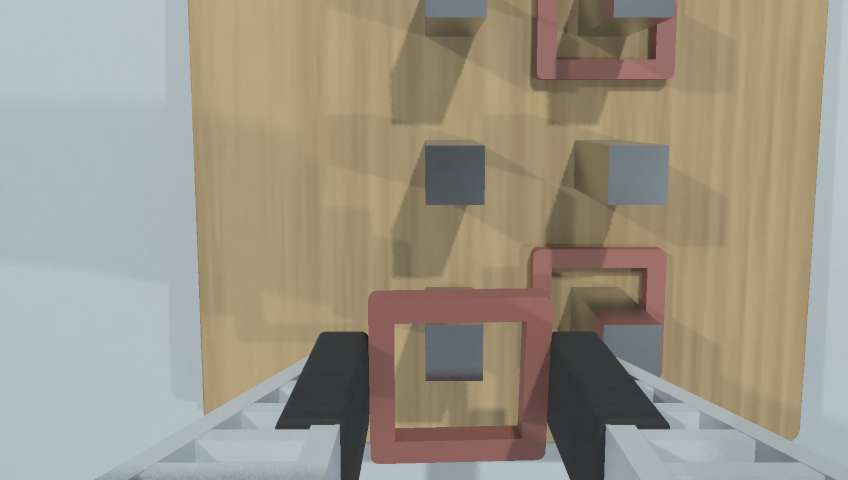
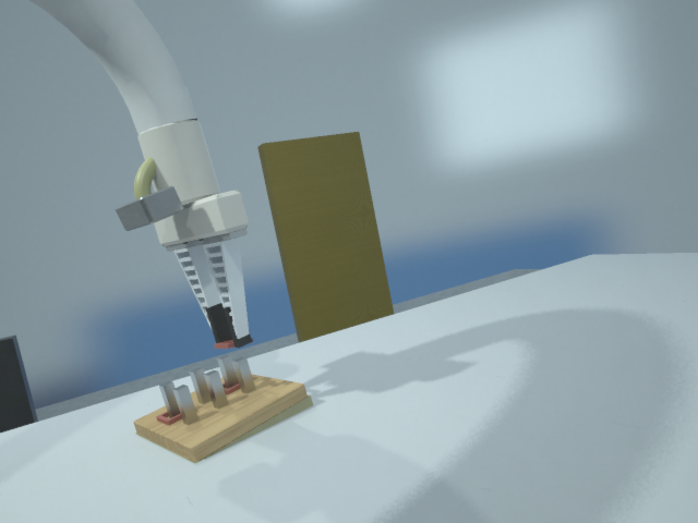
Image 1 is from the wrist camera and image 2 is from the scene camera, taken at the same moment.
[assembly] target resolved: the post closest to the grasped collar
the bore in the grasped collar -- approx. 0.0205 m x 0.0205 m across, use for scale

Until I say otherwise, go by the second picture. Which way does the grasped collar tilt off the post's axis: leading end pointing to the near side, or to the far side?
Near side
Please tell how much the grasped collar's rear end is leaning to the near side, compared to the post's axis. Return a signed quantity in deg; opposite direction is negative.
-7
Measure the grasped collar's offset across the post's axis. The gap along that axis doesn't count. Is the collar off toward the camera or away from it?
toward
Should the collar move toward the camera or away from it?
away
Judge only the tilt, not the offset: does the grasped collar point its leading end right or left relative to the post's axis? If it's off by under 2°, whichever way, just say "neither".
Left
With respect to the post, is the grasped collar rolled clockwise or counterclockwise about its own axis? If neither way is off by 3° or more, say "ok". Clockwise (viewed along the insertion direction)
ok
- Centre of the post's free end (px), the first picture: [454, 352]
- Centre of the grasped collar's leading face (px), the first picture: [457, 370]
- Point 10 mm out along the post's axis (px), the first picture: [456, 369]
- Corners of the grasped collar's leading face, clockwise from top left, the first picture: [368, 289], [548, 287], [540, 445], [370, 450]
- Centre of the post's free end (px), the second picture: [239, 359]
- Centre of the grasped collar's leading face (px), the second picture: [233, 345]
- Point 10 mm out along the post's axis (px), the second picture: [236, 349]
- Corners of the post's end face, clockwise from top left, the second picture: [232, 361], [241, 356], [246, 357], [237, 361]
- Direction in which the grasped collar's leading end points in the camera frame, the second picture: [0.17, 0.99, 0.00]
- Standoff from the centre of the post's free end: 15.3 mm
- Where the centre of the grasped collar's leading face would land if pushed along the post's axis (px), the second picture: [238, 359]
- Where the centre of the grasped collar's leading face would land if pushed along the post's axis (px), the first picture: [454, 345]
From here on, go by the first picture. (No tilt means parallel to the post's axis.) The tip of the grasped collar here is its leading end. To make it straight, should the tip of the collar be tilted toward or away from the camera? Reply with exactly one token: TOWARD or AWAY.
AWAY
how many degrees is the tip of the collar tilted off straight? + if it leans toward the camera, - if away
+9°
